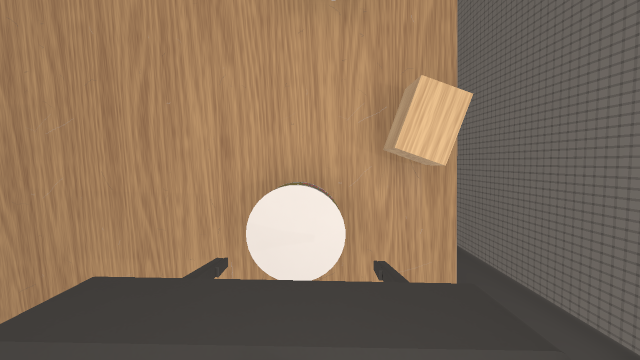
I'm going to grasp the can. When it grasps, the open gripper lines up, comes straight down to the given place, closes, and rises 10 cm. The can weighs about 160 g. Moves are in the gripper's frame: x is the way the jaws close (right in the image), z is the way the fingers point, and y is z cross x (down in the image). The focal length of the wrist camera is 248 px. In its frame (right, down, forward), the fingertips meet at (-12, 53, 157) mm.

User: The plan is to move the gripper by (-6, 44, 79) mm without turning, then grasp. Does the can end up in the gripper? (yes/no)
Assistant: no

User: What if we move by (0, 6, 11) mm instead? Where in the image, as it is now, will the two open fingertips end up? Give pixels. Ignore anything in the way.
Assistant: (234, 263) and (369, 266)

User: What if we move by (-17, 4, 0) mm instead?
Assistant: (201, 267) and (346, 270)

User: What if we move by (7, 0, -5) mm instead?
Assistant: (236, 265) and (385, 268)

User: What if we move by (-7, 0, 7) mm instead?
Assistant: (222, 257) and (361, 259)

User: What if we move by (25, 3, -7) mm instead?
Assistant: (265, 272) and (417, 275)

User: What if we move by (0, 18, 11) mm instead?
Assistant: (234, 282) and (368, 284)

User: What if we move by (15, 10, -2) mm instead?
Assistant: (251, 278) and (396, 281)
